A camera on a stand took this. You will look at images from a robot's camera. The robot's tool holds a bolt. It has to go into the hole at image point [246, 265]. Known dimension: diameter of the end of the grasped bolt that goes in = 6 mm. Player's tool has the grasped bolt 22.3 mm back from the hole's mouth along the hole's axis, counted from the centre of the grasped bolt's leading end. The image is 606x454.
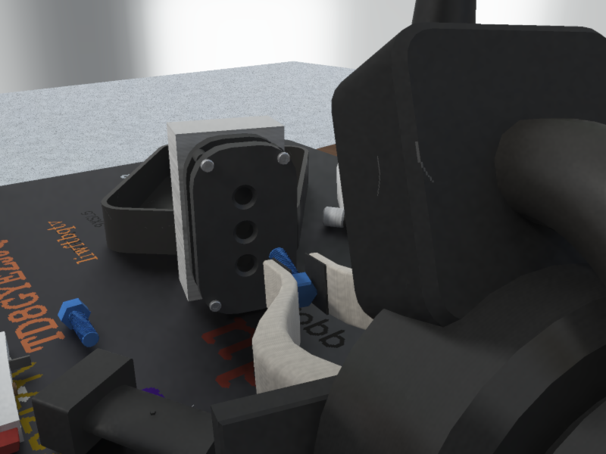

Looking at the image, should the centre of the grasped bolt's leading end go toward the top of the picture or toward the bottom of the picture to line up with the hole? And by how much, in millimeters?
Down, 13.7 mm

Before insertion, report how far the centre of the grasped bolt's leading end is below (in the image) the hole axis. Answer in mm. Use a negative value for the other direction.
-13.7

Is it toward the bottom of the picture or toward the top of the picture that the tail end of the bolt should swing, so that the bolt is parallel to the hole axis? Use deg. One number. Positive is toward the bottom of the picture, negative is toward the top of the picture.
-8
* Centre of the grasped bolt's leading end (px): (277,254)
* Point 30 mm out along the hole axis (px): (271,303)
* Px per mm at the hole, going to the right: 2.6
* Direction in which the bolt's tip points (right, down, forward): [-0.35, -0.49, 0.79]
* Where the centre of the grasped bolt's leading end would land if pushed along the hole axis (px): (257,230)
